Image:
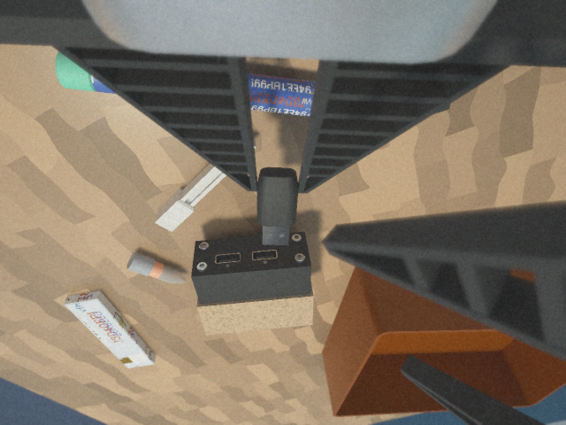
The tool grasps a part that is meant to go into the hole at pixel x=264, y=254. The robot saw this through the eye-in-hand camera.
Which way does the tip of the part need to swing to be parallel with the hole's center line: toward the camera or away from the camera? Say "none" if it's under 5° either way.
Away

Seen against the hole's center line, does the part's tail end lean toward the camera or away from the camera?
Away

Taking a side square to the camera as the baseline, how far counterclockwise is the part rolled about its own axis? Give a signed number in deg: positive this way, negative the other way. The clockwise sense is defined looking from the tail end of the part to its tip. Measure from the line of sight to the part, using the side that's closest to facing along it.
0

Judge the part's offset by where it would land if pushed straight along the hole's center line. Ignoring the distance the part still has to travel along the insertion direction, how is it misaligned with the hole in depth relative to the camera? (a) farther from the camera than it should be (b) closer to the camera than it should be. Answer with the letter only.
b

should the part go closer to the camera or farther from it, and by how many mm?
farther from the camera, 20 mm

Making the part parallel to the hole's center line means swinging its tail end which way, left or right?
Left

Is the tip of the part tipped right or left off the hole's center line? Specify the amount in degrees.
5° left
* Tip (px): (275, 242)
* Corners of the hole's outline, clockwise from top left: (252, 252), (275, 250), (276, 257), (253, 259)
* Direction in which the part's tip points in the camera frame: [-0.04, 0.82, 0.57]
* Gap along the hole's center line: 31 mm
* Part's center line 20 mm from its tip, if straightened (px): (273, 209)
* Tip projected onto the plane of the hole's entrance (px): (278, 283)
